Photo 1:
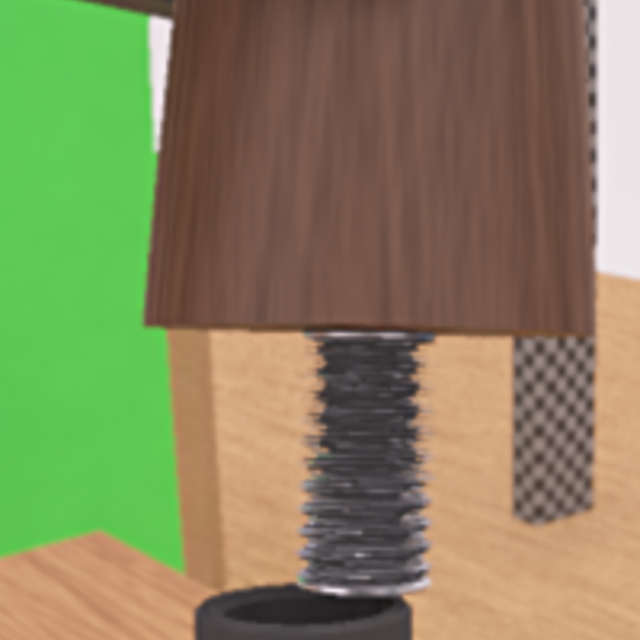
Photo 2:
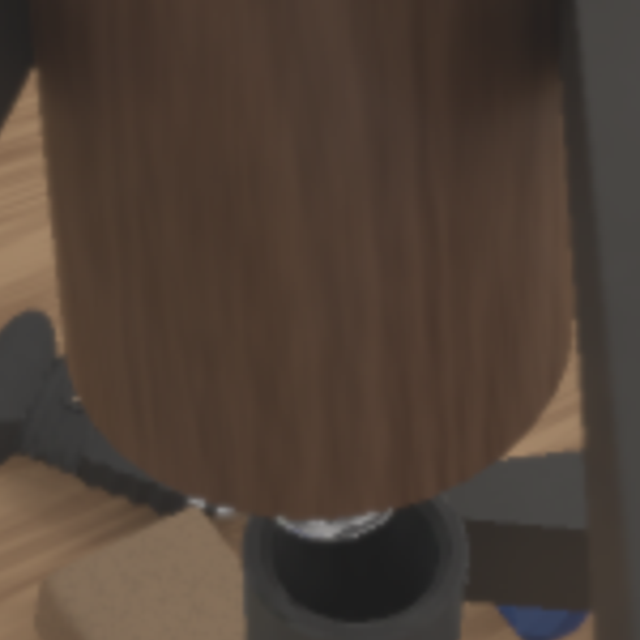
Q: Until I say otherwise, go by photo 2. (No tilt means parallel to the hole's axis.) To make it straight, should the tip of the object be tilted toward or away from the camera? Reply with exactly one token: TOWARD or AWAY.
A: AWAY
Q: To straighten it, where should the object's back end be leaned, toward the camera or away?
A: It should be leaned toward the camera.
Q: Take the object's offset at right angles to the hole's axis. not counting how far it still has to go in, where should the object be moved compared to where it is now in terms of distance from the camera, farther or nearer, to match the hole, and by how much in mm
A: nearer, 4.4 mm
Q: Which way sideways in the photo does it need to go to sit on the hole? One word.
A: right
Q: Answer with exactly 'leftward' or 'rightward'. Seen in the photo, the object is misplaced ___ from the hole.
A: leftward
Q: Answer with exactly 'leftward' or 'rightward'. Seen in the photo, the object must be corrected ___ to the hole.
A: rightward
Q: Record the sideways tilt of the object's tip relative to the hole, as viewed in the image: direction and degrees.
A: Right, 3°
